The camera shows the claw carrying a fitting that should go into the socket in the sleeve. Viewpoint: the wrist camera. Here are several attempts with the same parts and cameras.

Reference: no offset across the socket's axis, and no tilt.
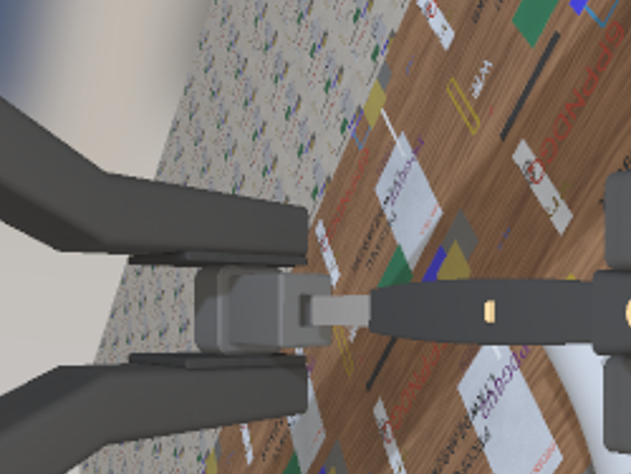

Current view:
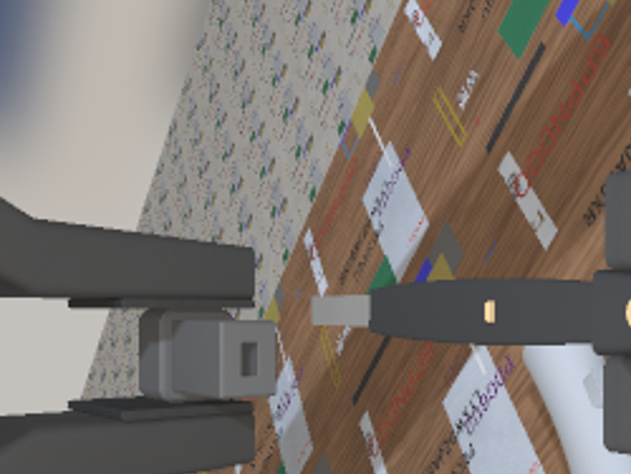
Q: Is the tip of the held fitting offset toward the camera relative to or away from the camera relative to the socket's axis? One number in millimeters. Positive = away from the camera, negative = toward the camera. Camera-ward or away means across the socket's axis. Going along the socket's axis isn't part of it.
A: 8

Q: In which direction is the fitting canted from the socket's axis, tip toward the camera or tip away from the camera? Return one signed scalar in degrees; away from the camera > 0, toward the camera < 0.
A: 0

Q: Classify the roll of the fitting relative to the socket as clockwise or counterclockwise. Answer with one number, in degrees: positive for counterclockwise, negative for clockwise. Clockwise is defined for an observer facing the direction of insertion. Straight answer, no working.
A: 0

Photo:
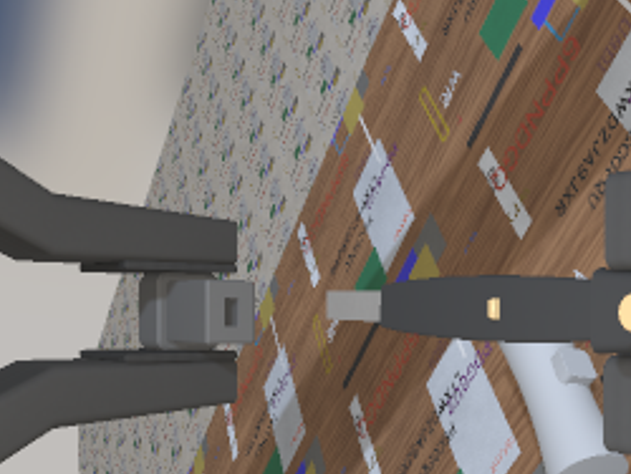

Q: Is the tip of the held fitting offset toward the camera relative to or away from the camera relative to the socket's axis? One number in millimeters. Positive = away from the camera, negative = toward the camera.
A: 1

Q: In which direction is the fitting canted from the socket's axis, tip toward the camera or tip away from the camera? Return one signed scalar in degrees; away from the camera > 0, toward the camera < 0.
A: 2

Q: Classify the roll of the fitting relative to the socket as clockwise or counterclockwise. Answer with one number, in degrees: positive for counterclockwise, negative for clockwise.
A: 0
